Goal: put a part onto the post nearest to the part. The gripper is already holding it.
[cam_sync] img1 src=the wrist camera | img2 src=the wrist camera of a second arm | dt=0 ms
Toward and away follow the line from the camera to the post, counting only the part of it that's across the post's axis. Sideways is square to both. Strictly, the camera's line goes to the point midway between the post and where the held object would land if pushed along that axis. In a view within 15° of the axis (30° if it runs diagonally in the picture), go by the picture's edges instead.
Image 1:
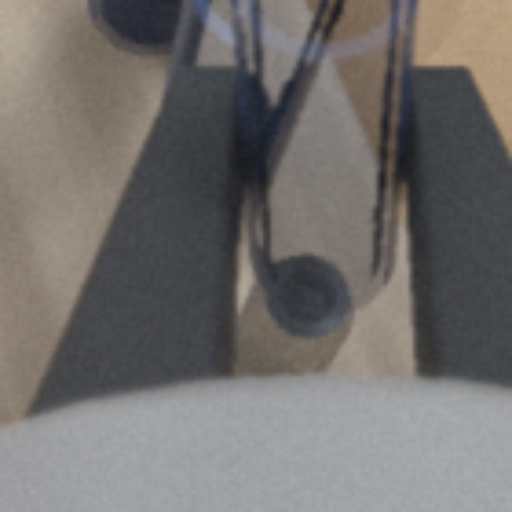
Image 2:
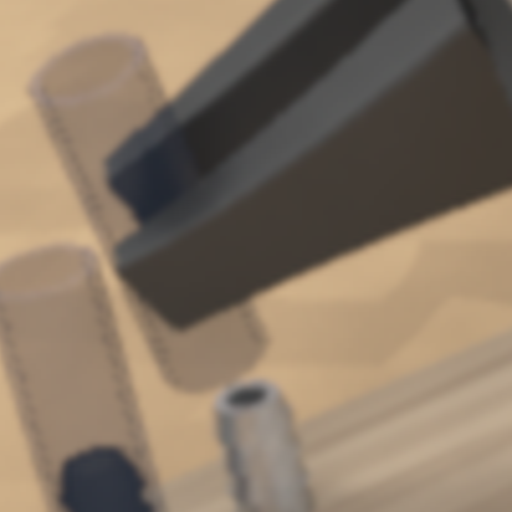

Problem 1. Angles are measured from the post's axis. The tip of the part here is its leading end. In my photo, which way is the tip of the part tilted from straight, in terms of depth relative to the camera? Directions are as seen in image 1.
Toward the camera
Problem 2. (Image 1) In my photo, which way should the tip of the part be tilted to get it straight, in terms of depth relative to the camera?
Away from the camera
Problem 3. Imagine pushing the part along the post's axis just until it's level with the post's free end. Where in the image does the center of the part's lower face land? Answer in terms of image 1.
(311, 270)
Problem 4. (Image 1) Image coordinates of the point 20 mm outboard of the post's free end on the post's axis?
(346, 227)
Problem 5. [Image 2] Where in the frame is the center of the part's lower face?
(215, 356)
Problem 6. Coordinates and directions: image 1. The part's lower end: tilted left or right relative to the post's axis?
Right
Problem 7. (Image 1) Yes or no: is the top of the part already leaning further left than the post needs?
yes
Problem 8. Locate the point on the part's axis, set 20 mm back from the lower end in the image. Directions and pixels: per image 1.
(323, 143)
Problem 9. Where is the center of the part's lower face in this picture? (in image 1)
(322, 249)
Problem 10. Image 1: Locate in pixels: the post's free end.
(307, 296)
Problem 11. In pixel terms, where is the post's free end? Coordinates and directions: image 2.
(246, 396)
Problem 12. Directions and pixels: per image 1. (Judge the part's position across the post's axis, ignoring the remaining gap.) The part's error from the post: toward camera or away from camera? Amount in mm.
Away from camera, 2.5 mm.
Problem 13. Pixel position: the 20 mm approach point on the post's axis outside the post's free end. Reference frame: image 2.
(211, 255)
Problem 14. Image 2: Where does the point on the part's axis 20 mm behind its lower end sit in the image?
(159, 231)
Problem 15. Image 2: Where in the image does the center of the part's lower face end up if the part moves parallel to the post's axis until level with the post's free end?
(226, 399)
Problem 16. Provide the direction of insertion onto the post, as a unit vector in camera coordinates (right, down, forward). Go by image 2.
[0.19, 0.88, 0.44]
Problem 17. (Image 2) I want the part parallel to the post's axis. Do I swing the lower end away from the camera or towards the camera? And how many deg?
9° towards
